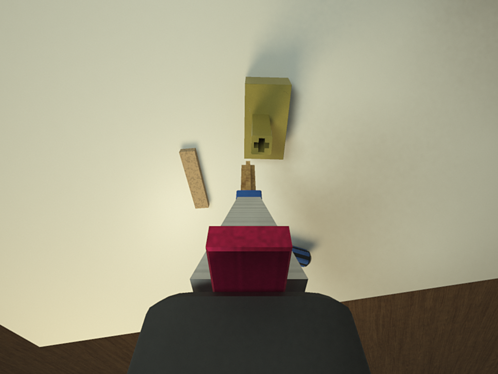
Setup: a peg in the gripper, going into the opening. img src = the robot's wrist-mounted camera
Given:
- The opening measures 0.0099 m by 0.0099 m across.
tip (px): (248, 166)
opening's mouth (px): (261, 145)
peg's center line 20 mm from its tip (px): (248, 185)
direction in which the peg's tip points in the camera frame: [-0.01, -0.62, 0.79]
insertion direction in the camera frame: [0.01, -0.58, 0.82]
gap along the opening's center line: 3.0 mm
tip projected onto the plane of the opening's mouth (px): (248, 164)
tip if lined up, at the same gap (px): (261, 147)
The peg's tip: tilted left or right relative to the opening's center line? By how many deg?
left, 1.2°
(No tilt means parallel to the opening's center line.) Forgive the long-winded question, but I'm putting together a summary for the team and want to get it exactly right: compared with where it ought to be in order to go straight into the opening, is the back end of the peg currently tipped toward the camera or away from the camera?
Away
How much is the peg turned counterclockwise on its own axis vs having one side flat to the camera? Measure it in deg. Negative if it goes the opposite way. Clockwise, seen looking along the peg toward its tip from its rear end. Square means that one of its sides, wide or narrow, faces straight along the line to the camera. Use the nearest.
-0.3
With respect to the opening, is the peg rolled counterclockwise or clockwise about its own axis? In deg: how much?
counterclockwise, 1.2°
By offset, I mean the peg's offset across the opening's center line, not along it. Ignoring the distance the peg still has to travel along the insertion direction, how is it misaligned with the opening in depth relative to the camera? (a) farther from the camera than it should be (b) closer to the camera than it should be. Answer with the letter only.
a
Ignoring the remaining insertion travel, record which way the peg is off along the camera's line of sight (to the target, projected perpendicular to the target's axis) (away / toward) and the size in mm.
Away, 13.9 mm
